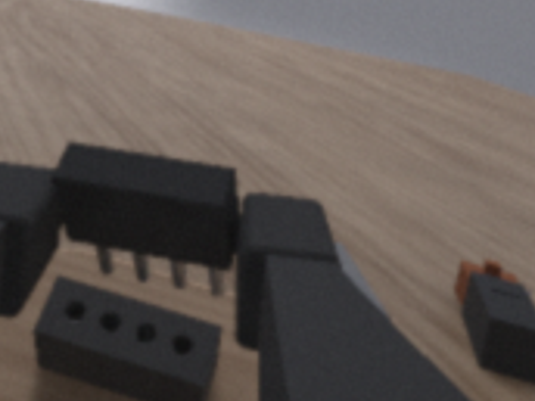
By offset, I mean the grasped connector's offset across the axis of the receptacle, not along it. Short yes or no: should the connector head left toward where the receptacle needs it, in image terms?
Yes

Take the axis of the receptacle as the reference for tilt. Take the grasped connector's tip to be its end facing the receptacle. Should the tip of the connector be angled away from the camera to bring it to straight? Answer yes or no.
yes

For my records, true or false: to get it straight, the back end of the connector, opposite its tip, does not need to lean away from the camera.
True

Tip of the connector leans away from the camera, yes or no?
No

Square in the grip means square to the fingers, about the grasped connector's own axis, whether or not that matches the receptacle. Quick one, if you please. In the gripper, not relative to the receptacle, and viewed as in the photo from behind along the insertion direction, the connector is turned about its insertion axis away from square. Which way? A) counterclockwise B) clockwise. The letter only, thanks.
B

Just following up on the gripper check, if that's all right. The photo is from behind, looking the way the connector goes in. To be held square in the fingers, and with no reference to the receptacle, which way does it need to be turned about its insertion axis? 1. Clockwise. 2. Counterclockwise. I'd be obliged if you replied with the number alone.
2

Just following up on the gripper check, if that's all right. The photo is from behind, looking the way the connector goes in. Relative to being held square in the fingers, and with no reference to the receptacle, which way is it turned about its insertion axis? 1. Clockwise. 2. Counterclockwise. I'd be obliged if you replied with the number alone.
1

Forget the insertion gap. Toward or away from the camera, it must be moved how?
Toward the camera

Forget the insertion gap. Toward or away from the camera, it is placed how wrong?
Too far away from the camera

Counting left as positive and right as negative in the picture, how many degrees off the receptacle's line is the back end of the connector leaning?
7°

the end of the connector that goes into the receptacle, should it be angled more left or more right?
left
